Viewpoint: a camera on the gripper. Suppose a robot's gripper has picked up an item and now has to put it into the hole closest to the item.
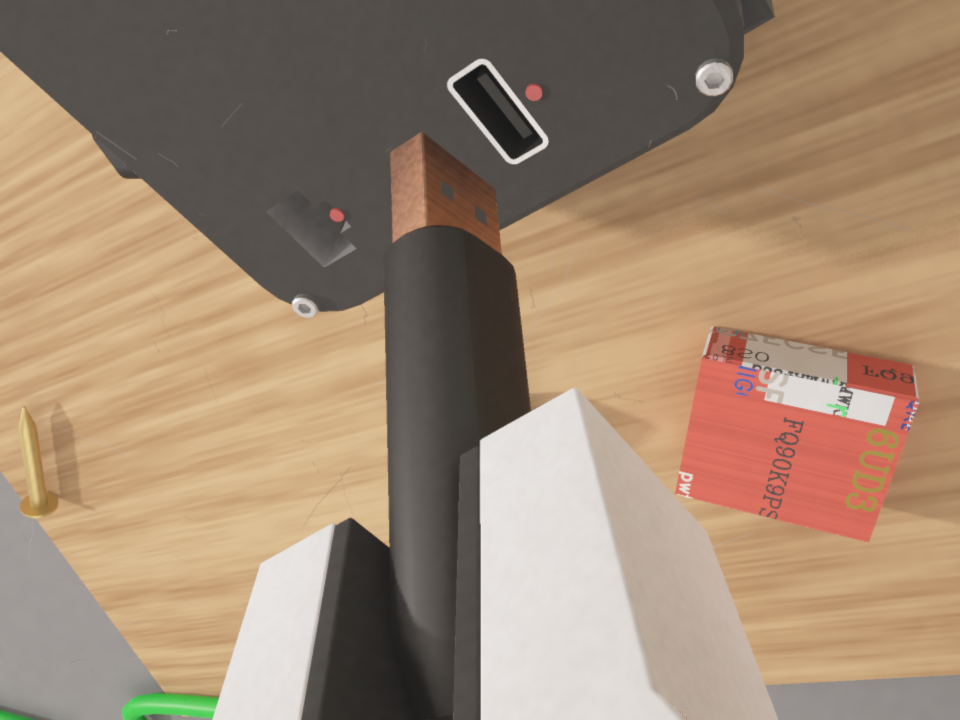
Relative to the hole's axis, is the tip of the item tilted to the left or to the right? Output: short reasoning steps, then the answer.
Tip at (444, 170)
30 mm back along its center line: (461, 432)
If it were straight, that would be at (375, 377)
The difference has a component of 100.0 px to the right
At about 11.88 px/mm, that's 100.0 / 11.88 = 8.4 mm
Its rear end leans asin(8.4 / 30) = 16° that way, so its tip points to the left
Answer: left

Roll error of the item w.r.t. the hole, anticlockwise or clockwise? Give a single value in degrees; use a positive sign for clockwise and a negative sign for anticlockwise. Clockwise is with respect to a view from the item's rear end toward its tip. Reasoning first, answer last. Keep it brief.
Across its tip, its midline runs from (428, 180) to (460, 160)
Matched to the hole, that would run from (428, 180) to (460, 160)
So it's rolled about 0°
Answer: 0

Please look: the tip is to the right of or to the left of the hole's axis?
left

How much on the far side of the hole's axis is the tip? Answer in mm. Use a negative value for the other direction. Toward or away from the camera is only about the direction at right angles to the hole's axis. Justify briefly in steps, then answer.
Tip at (444, 170), hole at (498, 113)
Gap along the axis ≈ 19.0 mm
Pushed straight in, it lands at (473, 81)
Its miss has a component of 22.3 px nearer to the camera
Scale that way ≈ 7.45 px/mm
Offset = 22.3 / 7.45 = 3.0 mm
Answer: -3.0

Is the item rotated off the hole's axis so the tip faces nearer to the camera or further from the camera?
nearer

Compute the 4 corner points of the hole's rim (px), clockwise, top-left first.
(450, 84), (483, 61), (545, 142), (512, 161)

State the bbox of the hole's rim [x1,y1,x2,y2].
[450, 61, 545, 161]

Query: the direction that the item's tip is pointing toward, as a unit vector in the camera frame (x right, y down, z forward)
[-0.07, -0.87, 0.49]

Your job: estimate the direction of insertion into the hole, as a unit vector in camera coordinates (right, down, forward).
[0.16, -0.71, 0.69]
